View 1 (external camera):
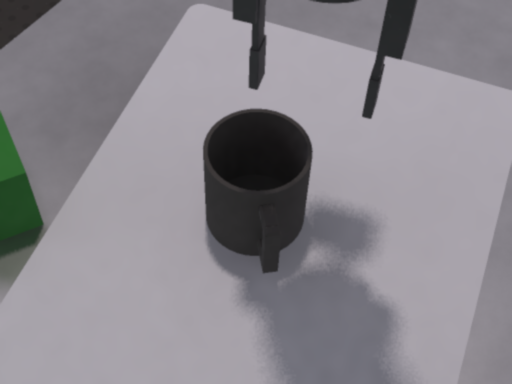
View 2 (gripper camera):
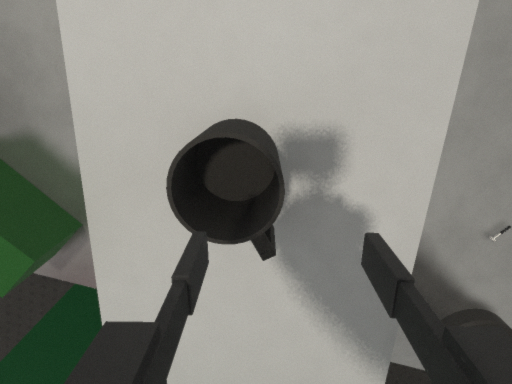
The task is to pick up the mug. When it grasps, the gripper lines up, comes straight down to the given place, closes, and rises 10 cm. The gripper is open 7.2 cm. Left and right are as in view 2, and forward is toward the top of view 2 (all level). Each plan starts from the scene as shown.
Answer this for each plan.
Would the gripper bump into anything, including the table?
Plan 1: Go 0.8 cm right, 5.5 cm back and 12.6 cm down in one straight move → Yes
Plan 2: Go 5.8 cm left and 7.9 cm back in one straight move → No
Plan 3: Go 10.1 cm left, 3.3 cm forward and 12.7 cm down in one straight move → Yes
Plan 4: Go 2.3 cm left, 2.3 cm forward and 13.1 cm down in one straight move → Yes
